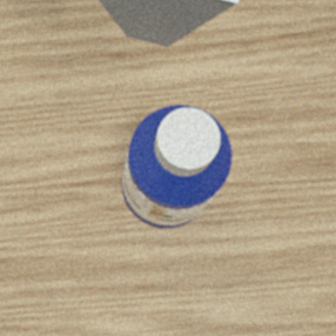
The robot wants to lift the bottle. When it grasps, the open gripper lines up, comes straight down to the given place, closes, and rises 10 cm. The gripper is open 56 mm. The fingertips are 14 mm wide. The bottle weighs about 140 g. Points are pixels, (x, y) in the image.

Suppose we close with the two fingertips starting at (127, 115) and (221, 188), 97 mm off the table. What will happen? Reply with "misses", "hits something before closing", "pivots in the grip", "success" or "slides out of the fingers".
success
